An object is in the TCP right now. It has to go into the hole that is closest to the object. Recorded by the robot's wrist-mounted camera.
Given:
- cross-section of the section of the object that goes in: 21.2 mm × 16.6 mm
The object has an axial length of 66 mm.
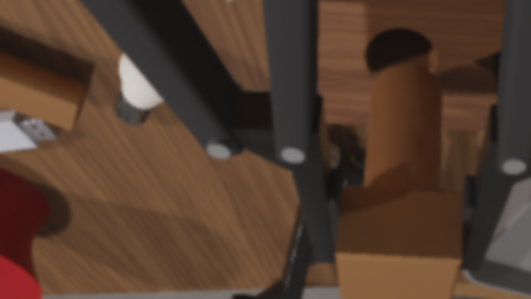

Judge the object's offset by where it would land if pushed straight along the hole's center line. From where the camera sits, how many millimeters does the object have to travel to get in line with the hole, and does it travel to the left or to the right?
2.4 mm, to the left

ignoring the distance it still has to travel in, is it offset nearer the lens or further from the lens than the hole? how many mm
further from the lens, 4.1 mm

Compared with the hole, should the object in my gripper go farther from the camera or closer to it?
It should go closer to the camera.

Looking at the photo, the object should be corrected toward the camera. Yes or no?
Yes

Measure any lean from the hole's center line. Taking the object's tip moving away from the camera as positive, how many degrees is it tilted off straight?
-3°
